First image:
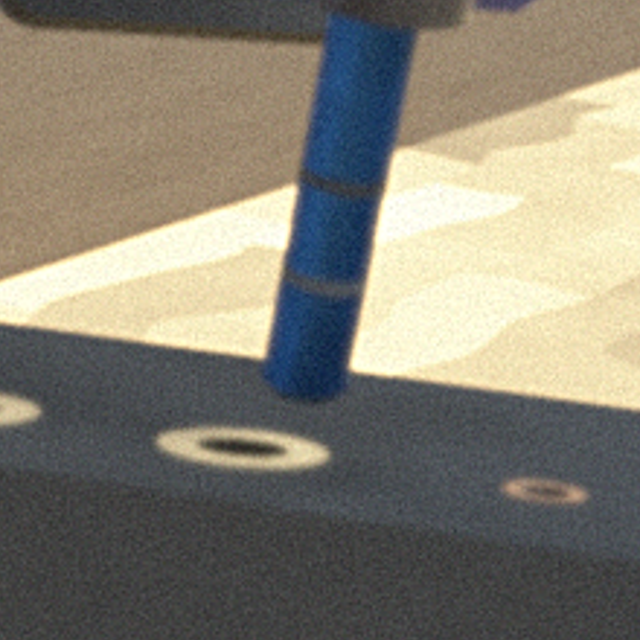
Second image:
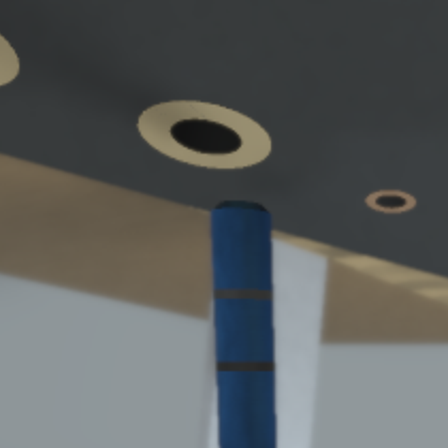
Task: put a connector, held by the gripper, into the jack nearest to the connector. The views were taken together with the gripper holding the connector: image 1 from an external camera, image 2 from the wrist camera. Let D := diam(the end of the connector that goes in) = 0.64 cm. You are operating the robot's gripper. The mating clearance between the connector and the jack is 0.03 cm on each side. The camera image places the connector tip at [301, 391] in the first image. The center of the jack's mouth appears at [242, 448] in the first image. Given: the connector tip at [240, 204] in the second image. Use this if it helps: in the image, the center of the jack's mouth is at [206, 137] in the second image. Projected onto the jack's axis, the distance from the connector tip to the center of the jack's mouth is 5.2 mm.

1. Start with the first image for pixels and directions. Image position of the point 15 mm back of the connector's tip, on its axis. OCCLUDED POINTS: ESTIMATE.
[338, 200]

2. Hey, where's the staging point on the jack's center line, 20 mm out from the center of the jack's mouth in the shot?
[266, 180]

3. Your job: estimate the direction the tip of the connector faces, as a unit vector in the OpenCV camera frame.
[-0.18, 0.91, 0.38]

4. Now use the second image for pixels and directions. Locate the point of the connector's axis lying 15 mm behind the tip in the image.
[245, 347]

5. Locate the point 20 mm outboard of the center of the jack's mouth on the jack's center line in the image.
[199, 331]

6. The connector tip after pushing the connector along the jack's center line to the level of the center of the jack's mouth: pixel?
[242, 158]

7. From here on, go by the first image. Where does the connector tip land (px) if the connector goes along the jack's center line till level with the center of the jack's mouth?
[295, 460]

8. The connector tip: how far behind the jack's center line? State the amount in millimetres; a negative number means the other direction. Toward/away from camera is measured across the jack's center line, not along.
-3

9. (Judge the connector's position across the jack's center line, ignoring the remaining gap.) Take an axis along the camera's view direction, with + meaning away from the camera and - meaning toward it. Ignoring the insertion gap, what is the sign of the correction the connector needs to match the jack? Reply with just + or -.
+

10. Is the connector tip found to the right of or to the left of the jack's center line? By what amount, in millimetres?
4 mm right

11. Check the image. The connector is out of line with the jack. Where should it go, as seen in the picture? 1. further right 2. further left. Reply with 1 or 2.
2

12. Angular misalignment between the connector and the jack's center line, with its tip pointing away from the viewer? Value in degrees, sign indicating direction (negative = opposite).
12.8

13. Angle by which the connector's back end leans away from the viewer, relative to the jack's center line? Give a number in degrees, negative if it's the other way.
-12.8

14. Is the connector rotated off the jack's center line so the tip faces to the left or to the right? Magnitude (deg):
5.3 degrees left

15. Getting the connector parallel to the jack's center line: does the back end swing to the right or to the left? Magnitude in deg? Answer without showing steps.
5.3 degrees left

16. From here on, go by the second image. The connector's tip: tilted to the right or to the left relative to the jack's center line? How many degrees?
3.9 degrees left

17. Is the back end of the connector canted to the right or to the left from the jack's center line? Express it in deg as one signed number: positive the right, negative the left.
3.9
